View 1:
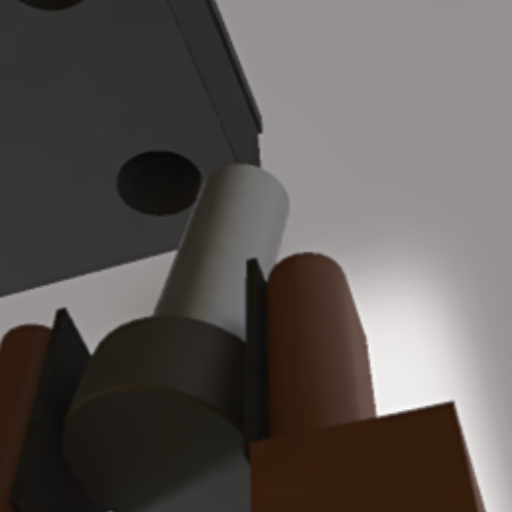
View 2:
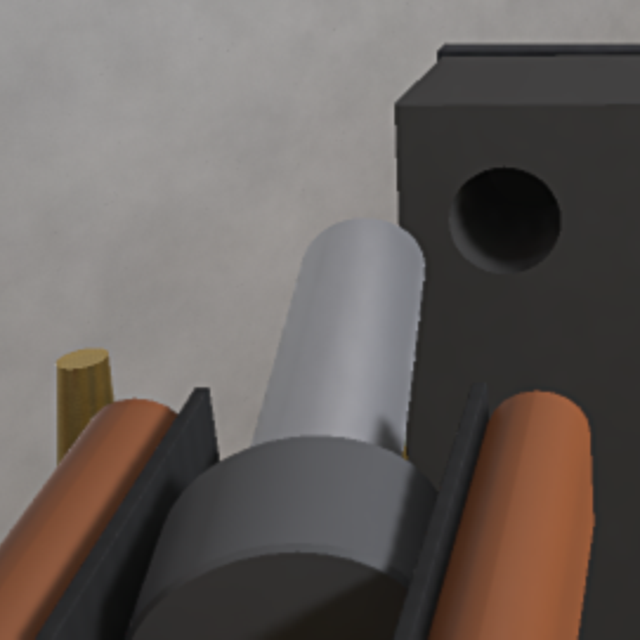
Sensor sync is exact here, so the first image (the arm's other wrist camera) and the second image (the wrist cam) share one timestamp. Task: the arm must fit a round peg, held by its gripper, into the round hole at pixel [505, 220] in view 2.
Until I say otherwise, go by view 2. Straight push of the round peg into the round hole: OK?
No. Swing the round peg's tail end 9.1° left and 12.0° up in the image, pivoting on its tip. Shift the round peg 17.2 mm right and 1.1 mm up in the image. Then guide it straight in.

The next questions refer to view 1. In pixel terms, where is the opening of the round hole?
[159, 184]

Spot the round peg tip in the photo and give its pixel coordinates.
[246, 197]

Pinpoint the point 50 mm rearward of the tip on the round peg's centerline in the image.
[185, 388]

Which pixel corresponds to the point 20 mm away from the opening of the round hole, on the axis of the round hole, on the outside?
[158, 257]

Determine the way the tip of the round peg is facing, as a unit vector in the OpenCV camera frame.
[0.24, -0.60, 0.77]

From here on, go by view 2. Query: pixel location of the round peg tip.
[365, 260]

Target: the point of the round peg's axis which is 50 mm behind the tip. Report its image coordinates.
[309, 541]

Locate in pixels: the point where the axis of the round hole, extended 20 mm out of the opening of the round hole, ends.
[478, 274]

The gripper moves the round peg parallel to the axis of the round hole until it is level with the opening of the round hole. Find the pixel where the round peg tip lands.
[388, 229]

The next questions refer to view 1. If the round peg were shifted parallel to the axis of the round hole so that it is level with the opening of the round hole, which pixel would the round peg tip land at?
[243, 154]

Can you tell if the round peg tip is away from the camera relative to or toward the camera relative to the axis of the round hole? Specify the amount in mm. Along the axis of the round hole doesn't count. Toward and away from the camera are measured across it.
toward, 6.6 mm

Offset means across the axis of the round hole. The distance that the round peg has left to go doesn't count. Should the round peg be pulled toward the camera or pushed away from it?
pushed
